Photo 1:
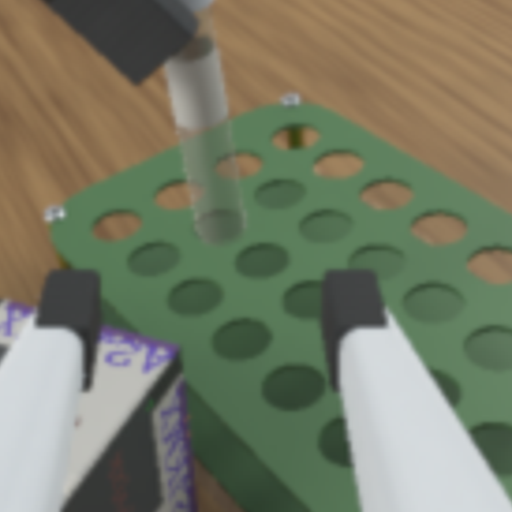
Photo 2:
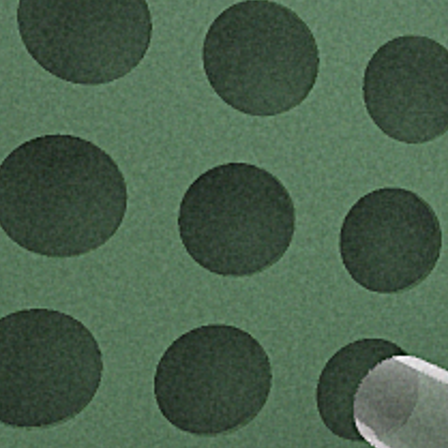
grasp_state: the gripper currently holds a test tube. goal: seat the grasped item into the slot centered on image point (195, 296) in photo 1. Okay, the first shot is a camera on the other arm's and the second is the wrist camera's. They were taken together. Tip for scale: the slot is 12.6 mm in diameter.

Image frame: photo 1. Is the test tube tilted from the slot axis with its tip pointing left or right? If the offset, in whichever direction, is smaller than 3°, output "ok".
ok
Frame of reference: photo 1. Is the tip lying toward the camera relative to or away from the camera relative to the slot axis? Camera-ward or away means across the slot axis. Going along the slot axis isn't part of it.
Toward
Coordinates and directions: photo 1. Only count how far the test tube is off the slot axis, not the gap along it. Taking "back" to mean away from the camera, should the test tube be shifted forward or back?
back
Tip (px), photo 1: [222, 232]
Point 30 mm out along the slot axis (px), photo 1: [171, 183]
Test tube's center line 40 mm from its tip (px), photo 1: [190, 53]
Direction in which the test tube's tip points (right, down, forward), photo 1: [0.15, 0.81, 0.57]
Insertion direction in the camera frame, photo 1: [0.15, 0.81, 0.57]
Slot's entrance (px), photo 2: [214, 381]
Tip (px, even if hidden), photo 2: [397, 401]
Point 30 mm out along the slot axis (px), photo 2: [294, 445]
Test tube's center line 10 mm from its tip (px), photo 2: [436, 424]
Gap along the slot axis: 23 mm
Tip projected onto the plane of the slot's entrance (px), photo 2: [325, 361]
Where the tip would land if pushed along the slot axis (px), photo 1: [238, 318]
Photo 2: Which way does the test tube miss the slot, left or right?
right
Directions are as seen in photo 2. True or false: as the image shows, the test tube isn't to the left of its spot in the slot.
True
